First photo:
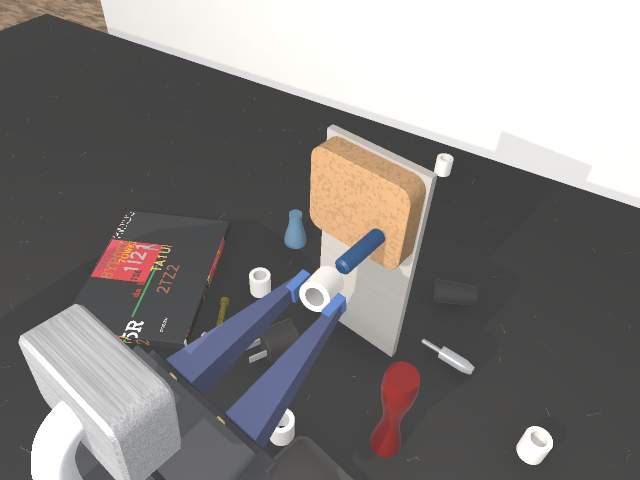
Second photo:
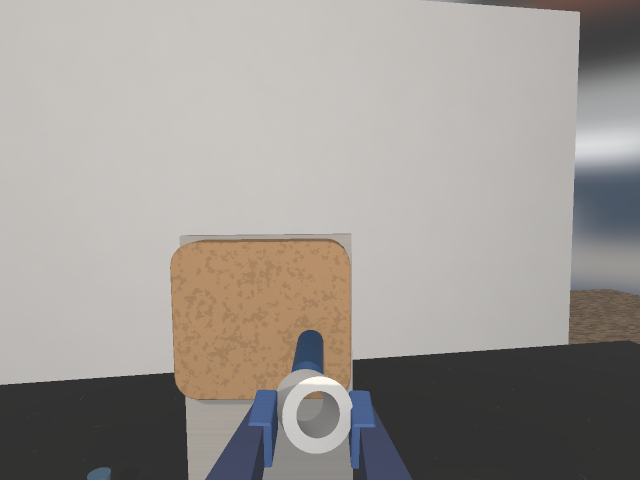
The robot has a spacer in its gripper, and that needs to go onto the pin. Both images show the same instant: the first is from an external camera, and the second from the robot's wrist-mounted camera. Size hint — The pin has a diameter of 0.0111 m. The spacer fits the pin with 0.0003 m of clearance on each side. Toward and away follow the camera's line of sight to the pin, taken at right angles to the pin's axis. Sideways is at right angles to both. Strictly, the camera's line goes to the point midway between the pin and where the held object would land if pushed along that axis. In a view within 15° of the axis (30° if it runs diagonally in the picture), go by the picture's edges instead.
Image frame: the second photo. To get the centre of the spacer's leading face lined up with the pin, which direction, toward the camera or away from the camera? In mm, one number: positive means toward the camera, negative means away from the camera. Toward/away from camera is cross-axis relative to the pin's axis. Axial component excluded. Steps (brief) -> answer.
The second photo: leading end at (304, 401), pin at (306, 379)
The first photo: leading end at (329, 280), pin at (340, 268)
Let g be the gap along the axis, d the offset away from the second photo's camera, and s the offset to the right in the second photo
s ≈ 0.1 mm
In the second photo it looks 6.3 mm out along the axis: 0.39 g + 0.92 d = 6.3
In the first photo it looks 9.6 mm out along the axis: 0.83 g + 0.52 d - 0.21 s = 9.6
Solving: g = 9.9 mm, d = 2.6 mm
Final answer: 2.6
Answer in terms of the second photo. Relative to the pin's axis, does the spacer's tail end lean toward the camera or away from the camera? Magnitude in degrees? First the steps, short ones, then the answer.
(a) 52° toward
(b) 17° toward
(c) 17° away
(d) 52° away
Leading end at (304, 401)
20 mm back along its center line: (317, 414)
If it were straight, that would be at (301, 436)
The difference has a component of 21.3 px toward the camera
At about 3.65 px/mm, that's 21.3 / 3.65 = 5.8 mm
Its tail end leans asin(5.8 / 20) = 17° that way, so its leading end points away from the camera
Final answer: b
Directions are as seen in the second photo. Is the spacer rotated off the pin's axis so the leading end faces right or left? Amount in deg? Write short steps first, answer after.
Leading end at (304, 401)
20 mm back along its center line: (317, 414)
If it were straight, that would be at (301, 436)
The difference has a component of 14.5 px right
At about 3.8 px/mm, that's 14.5 / 3.8 = 3.8 mm
Its tail end leans asin(3.8 / 20) = 11° that way, so its leading end points left
Final answer: left, 11°
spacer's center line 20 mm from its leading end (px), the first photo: (314, 296)
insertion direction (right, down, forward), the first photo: [0.65, -0.51, 0.57]
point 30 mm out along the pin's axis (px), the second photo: (301, 426)
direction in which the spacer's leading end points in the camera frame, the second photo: [-0.21, 0.20, 0.96]
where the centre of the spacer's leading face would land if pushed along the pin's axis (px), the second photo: (306, 387)
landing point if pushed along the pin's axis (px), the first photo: (340, 271)
